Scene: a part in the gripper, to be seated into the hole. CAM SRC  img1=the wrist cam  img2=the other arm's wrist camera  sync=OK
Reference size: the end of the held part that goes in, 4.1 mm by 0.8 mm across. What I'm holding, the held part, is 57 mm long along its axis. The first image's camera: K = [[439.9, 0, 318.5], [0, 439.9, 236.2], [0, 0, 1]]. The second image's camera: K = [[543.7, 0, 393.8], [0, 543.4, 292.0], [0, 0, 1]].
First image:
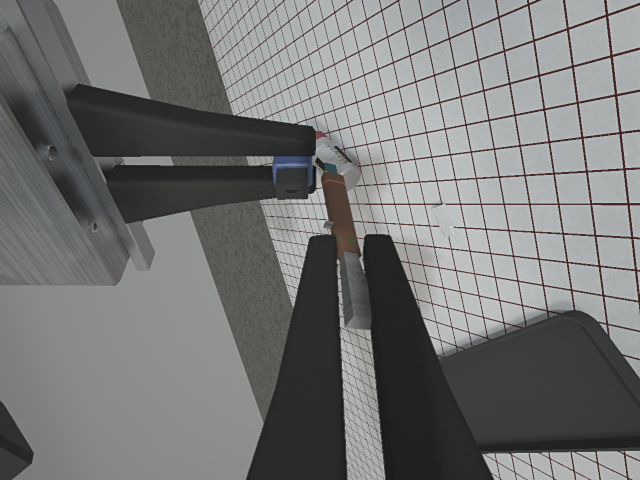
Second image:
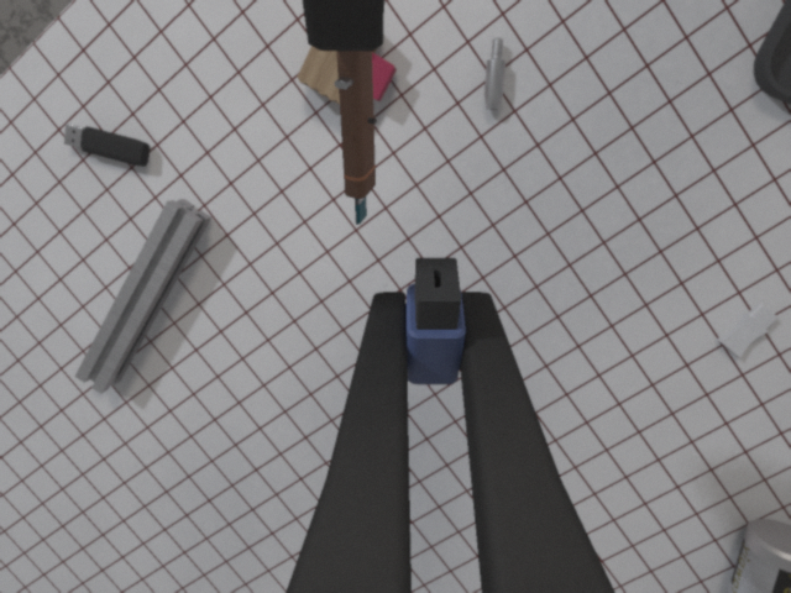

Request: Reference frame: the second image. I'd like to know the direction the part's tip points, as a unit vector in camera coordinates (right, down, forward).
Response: [0.00, 0.75, 0.66]

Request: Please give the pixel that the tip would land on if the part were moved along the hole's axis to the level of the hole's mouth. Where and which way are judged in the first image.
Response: [329, 158]

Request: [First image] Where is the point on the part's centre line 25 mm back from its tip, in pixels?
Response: [341, 221]

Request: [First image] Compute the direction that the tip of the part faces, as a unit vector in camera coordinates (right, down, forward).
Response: [-0.11, -0.74, 0.66]

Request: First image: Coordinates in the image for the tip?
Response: [329, 164]

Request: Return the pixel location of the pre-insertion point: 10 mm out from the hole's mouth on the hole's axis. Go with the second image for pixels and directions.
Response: [441, 236]

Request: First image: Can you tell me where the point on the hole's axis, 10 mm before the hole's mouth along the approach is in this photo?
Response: [291, 212]

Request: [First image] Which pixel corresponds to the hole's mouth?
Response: [292, 191]

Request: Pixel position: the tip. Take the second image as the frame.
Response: [361, 219]

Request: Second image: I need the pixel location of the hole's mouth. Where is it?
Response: [437, 278]

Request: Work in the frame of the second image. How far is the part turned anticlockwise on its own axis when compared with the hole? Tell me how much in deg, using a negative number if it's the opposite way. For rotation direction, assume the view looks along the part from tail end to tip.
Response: -22

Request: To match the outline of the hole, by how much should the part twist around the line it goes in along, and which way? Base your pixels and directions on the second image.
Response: Anticlockwise, 22°.

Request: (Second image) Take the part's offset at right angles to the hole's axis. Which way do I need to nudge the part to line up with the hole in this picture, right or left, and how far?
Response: Right, 14 mm

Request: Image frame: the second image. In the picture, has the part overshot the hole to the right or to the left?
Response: It has overshot to the left.

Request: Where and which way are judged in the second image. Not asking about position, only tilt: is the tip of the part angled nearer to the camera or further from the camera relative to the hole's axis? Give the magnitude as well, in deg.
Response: 6° nearer

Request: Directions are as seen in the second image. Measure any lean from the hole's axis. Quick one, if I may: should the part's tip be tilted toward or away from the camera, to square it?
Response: Away

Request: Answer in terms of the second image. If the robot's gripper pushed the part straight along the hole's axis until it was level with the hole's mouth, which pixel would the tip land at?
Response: [362, 232]

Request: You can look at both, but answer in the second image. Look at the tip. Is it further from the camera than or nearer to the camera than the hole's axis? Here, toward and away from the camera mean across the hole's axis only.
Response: Further

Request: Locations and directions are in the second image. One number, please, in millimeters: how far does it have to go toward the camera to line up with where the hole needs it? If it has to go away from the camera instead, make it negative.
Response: +13 mm

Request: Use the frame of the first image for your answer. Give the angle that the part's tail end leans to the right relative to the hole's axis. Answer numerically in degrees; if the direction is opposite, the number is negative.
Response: 6
